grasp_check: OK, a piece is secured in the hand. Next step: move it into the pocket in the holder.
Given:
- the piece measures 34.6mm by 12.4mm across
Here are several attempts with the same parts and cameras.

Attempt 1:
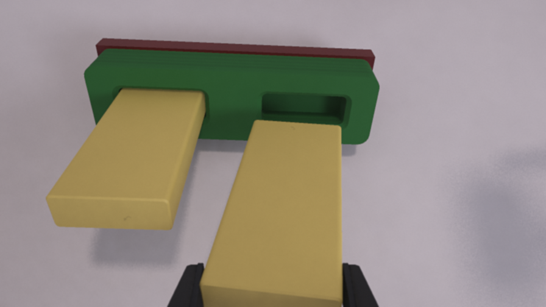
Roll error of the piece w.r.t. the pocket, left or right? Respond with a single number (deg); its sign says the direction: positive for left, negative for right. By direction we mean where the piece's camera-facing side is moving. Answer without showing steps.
3
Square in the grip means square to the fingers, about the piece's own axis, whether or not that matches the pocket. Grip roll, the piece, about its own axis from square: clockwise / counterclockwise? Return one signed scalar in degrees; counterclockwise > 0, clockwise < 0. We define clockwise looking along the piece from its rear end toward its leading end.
0
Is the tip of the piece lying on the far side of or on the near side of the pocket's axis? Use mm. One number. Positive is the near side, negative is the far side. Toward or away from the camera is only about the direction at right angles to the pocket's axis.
-3
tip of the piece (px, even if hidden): [296, 135]
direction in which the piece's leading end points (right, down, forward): [0.13, -0.58, 0.81]
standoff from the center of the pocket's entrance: 14 mm

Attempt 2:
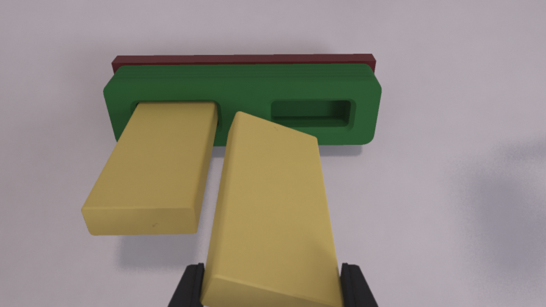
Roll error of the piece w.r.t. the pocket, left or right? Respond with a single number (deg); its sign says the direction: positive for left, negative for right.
-21
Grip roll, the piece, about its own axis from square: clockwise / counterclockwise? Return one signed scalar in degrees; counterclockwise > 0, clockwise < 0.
-21
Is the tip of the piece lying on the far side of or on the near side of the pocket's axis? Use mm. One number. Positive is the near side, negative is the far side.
5
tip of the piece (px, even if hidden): [272, 136]
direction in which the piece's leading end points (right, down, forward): [0.00, -0.57, 0.82]
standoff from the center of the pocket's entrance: 20 mm

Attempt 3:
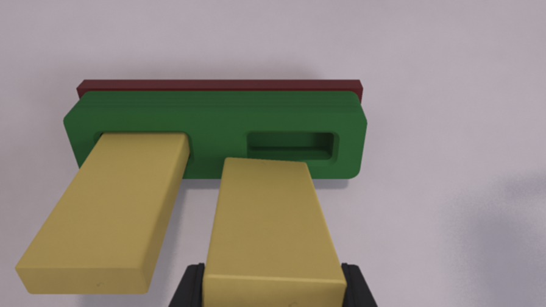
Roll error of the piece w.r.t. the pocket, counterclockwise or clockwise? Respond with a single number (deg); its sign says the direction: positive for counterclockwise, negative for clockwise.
-5
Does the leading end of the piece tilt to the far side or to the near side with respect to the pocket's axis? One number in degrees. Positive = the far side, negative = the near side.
14
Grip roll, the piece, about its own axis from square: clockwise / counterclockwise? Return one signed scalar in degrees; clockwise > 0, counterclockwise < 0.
5
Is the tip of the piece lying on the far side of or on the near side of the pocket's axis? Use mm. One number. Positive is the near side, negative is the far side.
-11
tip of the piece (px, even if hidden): [265, 172]
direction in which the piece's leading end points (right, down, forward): [-0.05, -0.35, 0.94]
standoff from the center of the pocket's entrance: 2 mm

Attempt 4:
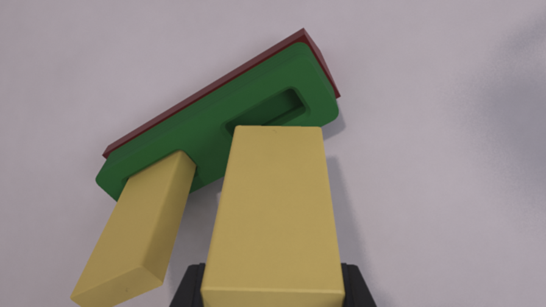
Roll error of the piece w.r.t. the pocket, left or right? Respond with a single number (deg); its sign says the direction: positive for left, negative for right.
-32
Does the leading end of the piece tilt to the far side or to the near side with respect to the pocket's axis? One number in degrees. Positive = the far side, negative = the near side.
1
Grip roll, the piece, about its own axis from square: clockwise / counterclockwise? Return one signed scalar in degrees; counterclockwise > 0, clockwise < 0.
0
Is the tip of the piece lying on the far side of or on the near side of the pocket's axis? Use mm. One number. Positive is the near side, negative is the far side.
1
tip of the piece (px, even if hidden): [278, 138]
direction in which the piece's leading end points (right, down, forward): [0.03, -0.56, 0.83]
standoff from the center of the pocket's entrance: 15 mm
